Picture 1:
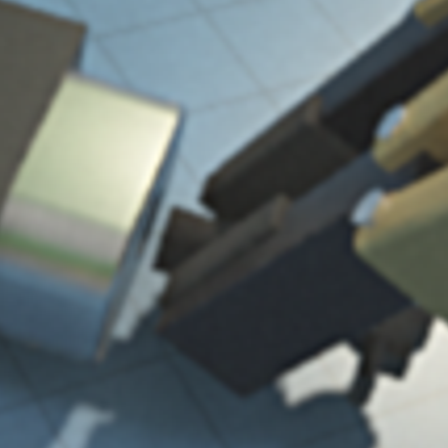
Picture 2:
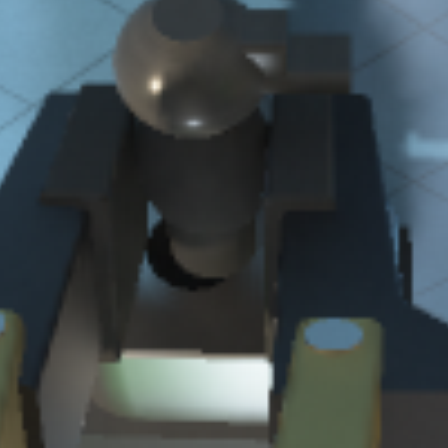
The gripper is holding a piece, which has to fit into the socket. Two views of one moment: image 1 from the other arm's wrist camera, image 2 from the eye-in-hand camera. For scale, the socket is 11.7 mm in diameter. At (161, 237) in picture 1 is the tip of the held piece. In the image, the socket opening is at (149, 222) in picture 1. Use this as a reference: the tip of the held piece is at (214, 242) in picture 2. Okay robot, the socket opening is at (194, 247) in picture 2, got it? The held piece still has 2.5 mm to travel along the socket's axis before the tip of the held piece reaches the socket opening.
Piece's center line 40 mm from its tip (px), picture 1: (420, 324)
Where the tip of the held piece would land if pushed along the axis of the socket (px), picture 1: (145, 231)
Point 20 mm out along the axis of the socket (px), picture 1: (278, 265)
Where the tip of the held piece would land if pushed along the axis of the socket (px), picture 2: (216, 253)
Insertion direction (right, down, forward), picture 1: [-0.93, -0.32, 0.19]
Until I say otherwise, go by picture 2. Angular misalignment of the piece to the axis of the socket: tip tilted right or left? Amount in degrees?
0°
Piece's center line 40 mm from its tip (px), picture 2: (188, 25)
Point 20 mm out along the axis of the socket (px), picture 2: (180, 152)
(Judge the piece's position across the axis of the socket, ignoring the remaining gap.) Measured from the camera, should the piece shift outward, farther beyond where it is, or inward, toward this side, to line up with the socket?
Outward
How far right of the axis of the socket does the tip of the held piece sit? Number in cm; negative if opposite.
0.2
